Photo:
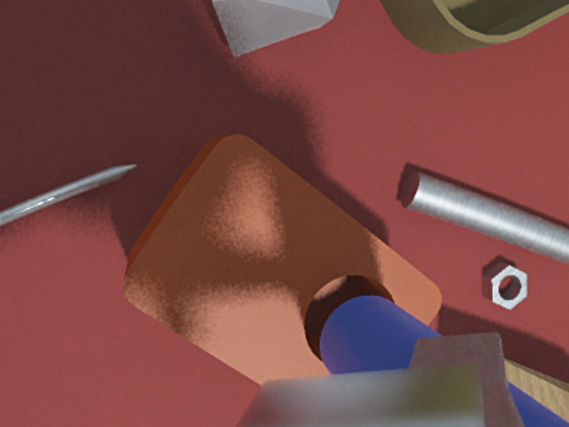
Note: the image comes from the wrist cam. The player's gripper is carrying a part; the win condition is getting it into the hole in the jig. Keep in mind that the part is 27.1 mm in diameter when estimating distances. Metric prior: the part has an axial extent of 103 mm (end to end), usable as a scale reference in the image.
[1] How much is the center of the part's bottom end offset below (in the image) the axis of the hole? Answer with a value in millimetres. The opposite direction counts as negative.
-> 0.6
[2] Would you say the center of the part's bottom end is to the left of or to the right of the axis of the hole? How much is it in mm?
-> 1.2 mm left
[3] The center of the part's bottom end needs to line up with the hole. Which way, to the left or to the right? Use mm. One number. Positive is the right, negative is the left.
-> 1.2
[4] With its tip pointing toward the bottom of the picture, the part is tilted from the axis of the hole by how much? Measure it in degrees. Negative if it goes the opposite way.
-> 0
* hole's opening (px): (351, 323)
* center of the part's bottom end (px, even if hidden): (363, 339)
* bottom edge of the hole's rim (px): (354, 368)
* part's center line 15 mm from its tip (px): (380, 355)
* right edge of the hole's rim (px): (397, 316)
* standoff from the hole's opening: 15.4 mm
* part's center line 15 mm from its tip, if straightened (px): (380, 355)
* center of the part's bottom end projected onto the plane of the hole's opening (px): (348, 325)
